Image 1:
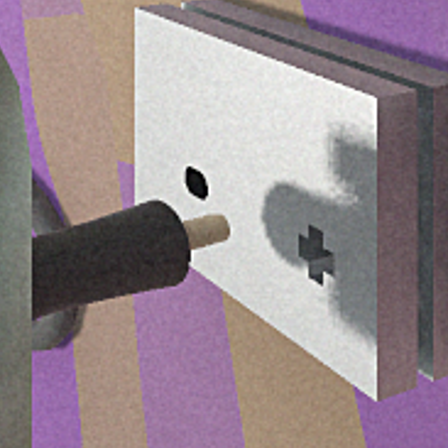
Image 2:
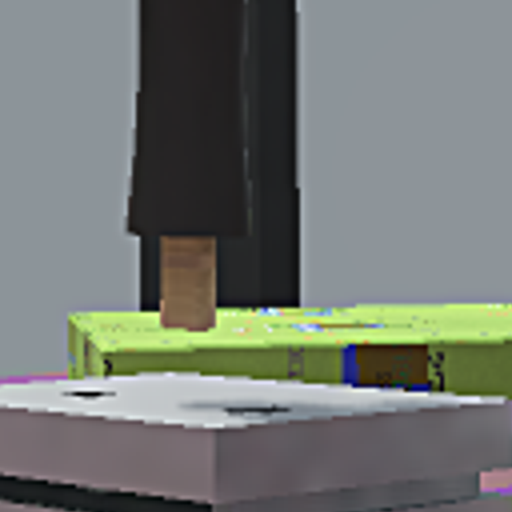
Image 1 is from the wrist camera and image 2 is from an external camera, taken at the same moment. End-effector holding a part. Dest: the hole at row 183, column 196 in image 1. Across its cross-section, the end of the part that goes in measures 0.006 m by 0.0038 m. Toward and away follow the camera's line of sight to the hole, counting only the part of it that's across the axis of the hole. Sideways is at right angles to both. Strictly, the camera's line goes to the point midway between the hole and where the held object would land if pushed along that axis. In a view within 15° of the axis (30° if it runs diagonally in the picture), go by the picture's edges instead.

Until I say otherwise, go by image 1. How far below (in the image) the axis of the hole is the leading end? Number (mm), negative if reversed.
+6.8
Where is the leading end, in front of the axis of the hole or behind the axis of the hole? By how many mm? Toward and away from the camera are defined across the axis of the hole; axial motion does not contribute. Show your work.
Image 1: leading end at (218, 227), hole at (196, 183)
Image 2: leading end at (187, 329), hole at (89, 394)
Let g be the gap along the axis, d the offset away from image 1's camera, and s the offset downward in image 1
s ≈ 6.8 mm
In image 1 it looks -1.7 mm out along the axis: 0.85 g + 0.52 d - 0.01 s = -1.7
In image 2 it looks 10.2 mm across the axis (right is positive): -0.87 d - 0.5 s = 10.2
Solving: g = 7.6 mm, d = -15.6 mm
Answer: In front, 15.6 mm
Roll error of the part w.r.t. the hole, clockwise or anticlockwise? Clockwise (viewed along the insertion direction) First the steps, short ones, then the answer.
Across its leading end, its midline runs from (215, 213) to (221, 241)
Matched to the hole, that would run from (218, 214) to (218, 240)
So it's rolled about 21° anticlockwise
Answer: Anticlockwise
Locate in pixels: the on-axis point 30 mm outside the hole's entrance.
(29, 218)
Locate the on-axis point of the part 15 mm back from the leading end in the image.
(131, 250)
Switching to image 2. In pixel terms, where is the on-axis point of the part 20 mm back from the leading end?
(190, 138)
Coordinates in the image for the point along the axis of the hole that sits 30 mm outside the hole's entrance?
(86, 120)
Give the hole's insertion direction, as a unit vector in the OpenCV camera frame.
[0.01, 1.00, 0.00]
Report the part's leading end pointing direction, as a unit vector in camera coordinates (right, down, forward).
[-0.02, 1.00, 0.03]
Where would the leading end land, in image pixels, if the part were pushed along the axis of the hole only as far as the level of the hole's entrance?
(188, 402)
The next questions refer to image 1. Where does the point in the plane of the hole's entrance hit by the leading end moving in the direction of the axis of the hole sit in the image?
(260, 217)
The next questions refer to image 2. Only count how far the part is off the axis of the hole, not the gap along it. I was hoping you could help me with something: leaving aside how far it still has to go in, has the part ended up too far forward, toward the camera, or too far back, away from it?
forward
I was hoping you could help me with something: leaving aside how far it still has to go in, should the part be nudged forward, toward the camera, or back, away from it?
back
